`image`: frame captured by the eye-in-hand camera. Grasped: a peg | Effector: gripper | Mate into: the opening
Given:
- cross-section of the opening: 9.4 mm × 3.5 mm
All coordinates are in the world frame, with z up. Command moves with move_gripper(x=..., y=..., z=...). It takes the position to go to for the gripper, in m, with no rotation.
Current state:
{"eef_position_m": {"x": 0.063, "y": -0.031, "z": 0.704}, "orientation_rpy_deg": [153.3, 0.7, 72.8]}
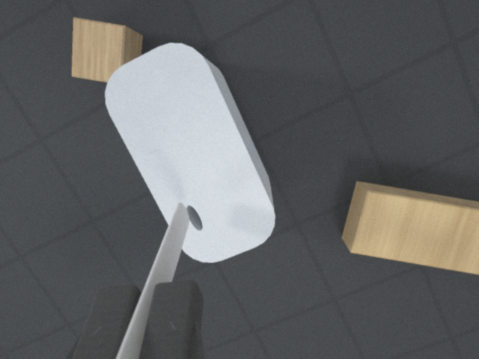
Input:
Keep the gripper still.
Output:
move_gripper(x=0.063, y=-0.031, z=0.704)
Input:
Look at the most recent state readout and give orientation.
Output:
[153.3, 0.7, 72.8]
